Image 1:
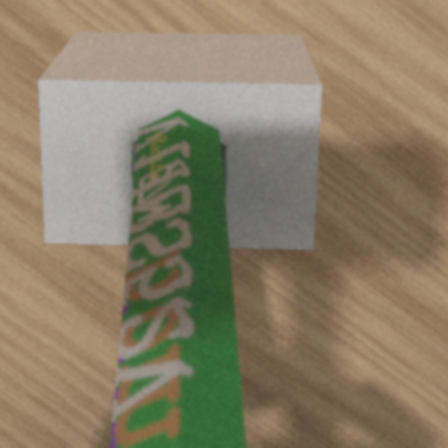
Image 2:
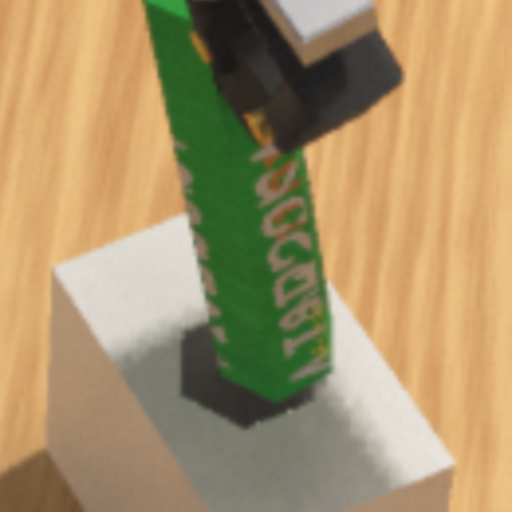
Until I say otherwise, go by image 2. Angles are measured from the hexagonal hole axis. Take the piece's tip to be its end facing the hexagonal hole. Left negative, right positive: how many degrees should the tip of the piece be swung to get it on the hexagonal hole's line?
-8°
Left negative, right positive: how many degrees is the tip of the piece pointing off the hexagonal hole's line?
8°
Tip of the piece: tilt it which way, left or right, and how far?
8° to the left
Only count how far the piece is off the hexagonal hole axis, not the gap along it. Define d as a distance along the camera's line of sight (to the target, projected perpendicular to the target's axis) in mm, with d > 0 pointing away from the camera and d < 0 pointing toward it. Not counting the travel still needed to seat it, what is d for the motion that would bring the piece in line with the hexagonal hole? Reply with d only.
-3.0
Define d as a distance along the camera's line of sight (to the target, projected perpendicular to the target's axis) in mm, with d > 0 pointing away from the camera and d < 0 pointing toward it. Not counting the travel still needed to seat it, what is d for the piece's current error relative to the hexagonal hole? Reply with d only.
3.0
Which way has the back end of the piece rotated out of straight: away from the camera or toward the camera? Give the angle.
Toward the camera, 9°
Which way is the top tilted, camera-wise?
Toward the camera.
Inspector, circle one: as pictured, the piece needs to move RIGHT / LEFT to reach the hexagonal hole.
Left
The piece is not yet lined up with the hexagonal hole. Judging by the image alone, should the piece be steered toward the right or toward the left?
Toward the left
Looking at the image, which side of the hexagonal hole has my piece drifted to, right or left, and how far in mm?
Right, 4.4 mm
